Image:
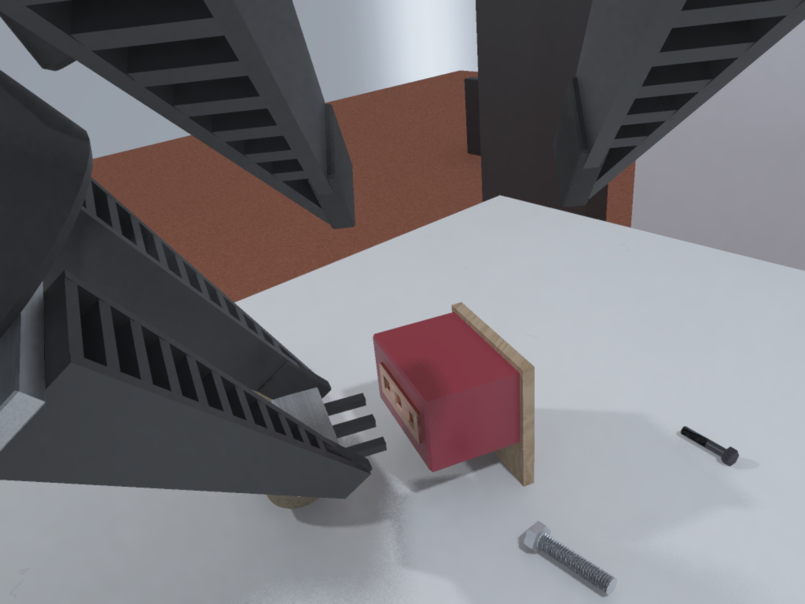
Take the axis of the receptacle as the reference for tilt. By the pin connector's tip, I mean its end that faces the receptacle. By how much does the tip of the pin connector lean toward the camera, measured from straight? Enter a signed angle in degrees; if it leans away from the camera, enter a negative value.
1.8°

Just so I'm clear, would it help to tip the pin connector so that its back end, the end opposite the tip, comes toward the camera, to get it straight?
Yes

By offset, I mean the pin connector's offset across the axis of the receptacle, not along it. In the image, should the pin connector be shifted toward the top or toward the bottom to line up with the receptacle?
Toward the top

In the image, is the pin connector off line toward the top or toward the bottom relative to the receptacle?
Toward the bottom

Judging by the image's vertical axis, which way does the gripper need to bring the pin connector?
Up
